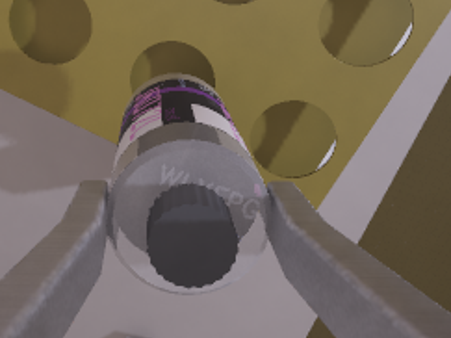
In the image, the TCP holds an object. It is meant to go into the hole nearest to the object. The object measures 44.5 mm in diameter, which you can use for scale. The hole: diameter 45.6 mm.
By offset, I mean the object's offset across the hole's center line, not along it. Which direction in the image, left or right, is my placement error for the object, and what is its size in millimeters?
Right, 4.5 mm

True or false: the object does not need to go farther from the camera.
False

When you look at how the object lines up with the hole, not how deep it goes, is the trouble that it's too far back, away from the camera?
No

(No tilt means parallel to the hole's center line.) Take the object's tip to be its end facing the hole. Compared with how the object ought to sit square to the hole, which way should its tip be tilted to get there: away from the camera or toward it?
Toward it

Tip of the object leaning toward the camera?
No

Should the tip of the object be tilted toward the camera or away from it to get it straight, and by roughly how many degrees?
Toward the camera, 7°

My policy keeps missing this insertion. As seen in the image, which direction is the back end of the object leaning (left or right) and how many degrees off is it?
Right, 5 degrees

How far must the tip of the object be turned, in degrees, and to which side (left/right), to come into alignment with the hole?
5 degrees, right

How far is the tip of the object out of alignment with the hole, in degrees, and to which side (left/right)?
5 degrees, left
